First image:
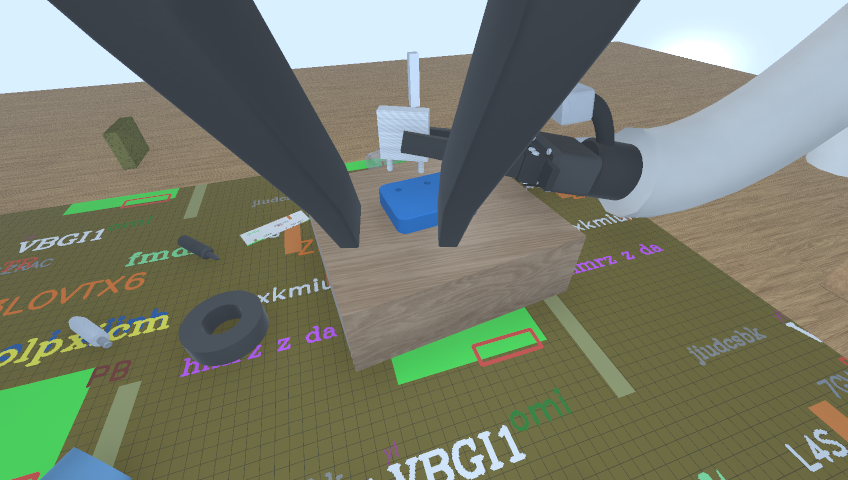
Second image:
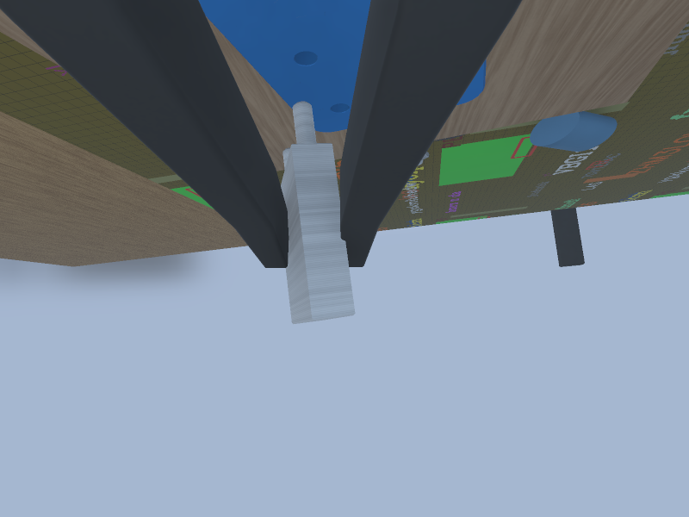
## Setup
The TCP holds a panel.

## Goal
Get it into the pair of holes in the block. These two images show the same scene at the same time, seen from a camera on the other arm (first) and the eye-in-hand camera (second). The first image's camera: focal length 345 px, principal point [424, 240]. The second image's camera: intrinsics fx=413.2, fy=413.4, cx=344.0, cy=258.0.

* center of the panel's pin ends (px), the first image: [405, 171]
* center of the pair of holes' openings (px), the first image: [413, 186]
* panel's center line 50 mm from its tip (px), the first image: [403, 113]
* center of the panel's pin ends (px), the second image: [295, 130]
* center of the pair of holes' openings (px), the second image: [324, 86]
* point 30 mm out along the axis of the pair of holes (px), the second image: [333, 193]
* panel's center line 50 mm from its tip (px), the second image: [317, 307]
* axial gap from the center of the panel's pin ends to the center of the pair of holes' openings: 9 mm
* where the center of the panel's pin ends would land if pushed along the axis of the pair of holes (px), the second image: [293, 99]
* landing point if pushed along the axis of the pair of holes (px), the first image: [406, 181]
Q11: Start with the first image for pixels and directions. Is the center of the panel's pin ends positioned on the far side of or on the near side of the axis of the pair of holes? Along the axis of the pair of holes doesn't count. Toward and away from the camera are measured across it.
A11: far side
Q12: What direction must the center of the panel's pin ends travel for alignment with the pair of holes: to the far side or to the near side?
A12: near side
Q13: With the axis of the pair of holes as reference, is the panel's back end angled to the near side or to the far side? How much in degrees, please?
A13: near side, 3°
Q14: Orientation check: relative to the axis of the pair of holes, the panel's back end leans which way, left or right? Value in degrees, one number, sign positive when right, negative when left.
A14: 1
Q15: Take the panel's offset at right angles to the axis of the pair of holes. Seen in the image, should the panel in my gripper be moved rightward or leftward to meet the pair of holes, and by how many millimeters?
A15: Rightward, 6 mm
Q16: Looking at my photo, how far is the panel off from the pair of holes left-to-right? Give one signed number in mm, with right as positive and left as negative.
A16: -6 mm
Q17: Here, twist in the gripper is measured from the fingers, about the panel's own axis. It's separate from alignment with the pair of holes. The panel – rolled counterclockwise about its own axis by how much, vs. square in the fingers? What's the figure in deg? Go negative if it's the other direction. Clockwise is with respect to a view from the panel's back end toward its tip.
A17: -13
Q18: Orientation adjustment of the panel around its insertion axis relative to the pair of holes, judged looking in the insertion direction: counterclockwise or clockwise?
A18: counterclockwise
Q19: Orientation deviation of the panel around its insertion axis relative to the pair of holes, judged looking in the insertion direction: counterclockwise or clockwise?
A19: clockwise
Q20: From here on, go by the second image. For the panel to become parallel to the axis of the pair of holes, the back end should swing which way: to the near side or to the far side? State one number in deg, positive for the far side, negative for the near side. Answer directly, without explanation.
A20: 1
